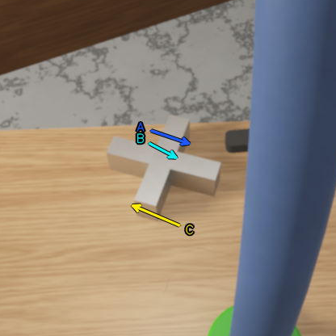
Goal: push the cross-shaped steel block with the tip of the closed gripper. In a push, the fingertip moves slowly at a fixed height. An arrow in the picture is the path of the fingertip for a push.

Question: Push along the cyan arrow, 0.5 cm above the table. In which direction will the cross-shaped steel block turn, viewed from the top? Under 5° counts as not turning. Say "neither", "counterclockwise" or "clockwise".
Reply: clockwise

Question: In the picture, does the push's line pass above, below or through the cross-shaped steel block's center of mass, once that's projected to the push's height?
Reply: Above it

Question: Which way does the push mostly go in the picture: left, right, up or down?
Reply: right

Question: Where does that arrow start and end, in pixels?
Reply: From (149, 143) to (175, 157)
